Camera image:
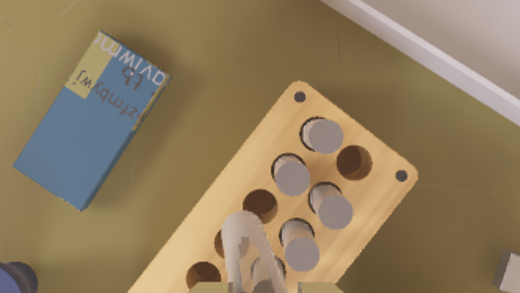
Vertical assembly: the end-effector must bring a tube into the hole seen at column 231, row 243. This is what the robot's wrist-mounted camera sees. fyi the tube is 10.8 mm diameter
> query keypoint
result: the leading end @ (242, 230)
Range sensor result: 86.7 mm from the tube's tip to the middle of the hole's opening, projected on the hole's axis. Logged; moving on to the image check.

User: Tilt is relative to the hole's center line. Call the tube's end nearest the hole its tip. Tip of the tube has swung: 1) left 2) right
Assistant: 1
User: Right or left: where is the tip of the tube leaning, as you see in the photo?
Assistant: left
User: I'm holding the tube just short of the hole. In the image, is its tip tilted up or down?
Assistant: Up
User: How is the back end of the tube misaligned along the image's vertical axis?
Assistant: Tilted down
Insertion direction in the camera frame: [0.07, 0.02, 1.00]
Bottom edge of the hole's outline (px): (231, 261)
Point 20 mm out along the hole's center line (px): (229, 252)
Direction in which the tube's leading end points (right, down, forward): [-0.02, -0.08, 1.00]
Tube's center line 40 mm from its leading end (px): (254, 278)
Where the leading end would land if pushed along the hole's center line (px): (248, 197)
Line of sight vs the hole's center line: 9 deg
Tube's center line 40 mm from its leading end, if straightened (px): (237, 258)
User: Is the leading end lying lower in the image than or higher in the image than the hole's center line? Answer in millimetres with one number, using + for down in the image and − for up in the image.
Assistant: -17
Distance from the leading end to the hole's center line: 18 mm
